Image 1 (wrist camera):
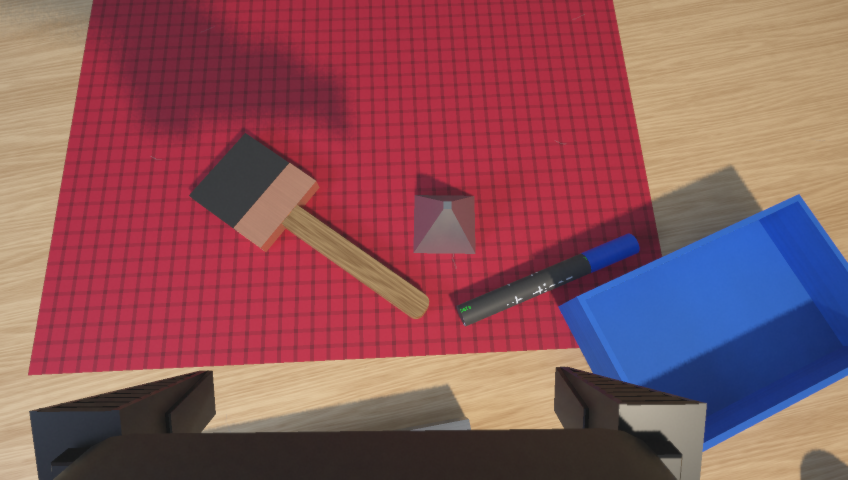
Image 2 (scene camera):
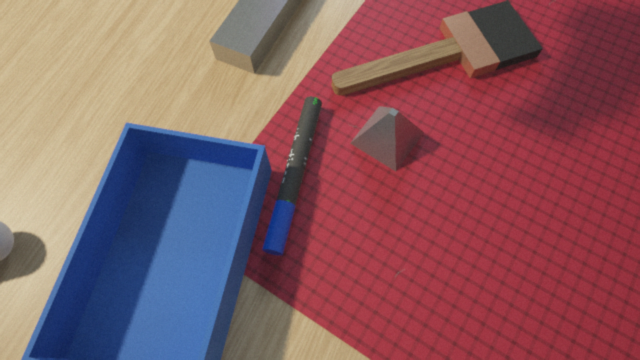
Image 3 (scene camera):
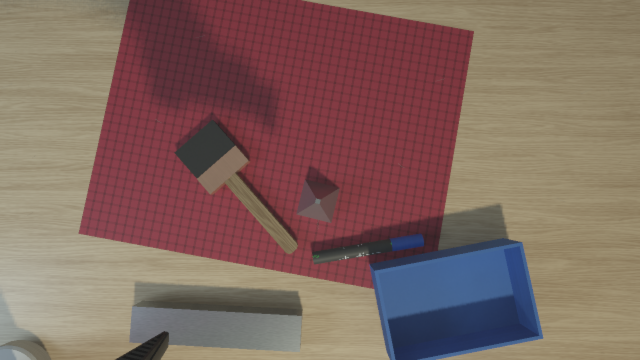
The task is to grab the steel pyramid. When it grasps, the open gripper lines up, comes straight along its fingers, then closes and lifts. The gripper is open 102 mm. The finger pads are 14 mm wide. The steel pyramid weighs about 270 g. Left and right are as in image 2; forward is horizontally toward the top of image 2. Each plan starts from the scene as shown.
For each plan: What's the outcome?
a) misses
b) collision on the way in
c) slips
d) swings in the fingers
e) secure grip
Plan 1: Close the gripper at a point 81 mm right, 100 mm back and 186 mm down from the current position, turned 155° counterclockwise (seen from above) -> c
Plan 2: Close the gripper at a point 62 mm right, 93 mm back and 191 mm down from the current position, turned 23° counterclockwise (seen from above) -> b
